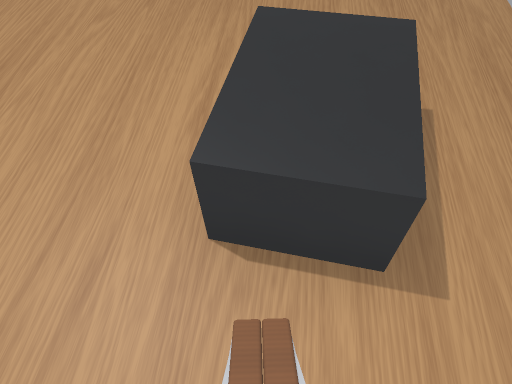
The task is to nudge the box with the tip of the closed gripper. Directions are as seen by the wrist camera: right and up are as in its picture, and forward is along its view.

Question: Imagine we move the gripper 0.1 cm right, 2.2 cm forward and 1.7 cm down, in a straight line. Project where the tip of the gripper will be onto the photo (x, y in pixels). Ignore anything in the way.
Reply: (262, 364)

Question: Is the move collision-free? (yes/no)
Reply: yes

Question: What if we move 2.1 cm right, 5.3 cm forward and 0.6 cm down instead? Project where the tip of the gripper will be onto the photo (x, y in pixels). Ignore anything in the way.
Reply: (308, 306)

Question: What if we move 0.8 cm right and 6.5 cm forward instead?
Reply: (276, 285)

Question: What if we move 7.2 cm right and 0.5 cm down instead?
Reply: (509, 359)
